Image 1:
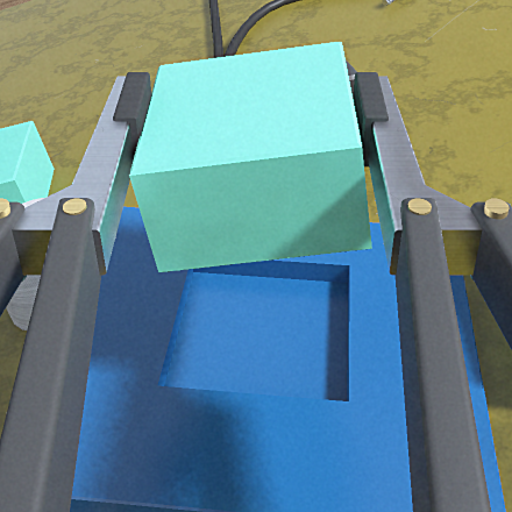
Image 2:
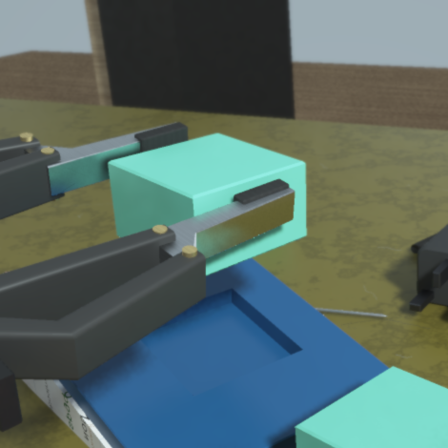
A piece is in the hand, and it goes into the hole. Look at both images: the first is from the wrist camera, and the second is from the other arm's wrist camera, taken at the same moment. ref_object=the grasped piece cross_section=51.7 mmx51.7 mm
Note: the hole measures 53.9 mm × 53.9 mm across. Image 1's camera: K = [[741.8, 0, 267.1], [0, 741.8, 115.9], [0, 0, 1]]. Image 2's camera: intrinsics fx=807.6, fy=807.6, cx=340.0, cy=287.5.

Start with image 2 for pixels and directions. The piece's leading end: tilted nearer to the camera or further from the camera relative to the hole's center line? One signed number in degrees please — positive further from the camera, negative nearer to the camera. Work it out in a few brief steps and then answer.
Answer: If it were straight, the piece would be seen about 59° from end-on
It's seen about 66° from end-on
Its back end leans 66 - 59 = 7° further from the camera, so its leading end points nearer to the camera
Answer: -7
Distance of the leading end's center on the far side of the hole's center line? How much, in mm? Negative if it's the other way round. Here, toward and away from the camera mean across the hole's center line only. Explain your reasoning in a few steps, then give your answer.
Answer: Image 2: leading end at (212, 237), hole at (214, 337)
Image 1: leading end at (265, 196), hole at (262, 320)
Let g be the gap along the axis, d the offset away from image 2's camera, and s the offset to the right in image 2
s ≈ -2.1 mm
In image 2 it looks 38.7 mm out along the axis: 0.79 g + 0.61 d = 38.7
In image 1 it looks 0.9 mm across the axis (right is positive): -0.77 d + 0.64 s = 0.9
Solving: g = 51.2 mm, d = -2.9 mm
Answer: -2.9
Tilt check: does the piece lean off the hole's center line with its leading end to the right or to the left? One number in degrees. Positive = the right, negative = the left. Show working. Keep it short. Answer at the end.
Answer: Leading end at (212, 237)
30 mm back along its center line: (206, 163)
If it were straight, that would be at (213, 167)
The difference has a component of 7.1 px to the left
At about 2.75 px/mm, that's 7.1 / 2.75 = 2.6 mm
Its back end leans asin(2.6 / 30) = 5° that way, so its leading end points to the right
Answer: 5
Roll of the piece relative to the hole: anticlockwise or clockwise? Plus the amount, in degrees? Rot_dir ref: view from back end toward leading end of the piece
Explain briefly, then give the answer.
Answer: Across its leading end, its midline runs from (158, 256) to (260, 219)
Matched to the hole, that would run from (154, 254) to (264, 221)
So it's rolled about 6° anticlockwise
Answer: Anticlockwise, 6°
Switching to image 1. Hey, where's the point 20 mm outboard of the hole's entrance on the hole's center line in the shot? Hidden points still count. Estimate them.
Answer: (262, 272)
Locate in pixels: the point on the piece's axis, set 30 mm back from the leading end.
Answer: (247, 101)
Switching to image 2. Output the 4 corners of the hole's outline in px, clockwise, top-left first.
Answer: (126, 325), (232, 288), (303, 349), (193, 396)
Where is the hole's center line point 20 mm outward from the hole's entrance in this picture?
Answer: (215, 299)
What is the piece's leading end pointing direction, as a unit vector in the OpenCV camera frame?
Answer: [-0.01, 0.89, 0.46]
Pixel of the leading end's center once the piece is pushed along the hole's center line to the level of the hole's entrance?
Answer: (209, 341)
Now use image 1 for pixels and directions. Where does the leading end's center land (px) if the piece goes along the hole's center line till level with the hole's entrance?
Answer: (265, 329)
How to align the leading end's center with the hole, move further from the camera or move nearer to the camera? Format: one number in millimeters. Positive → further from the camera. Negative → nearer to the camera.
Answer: 3.5
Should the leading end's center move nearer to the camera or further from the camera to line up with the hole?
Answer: Further
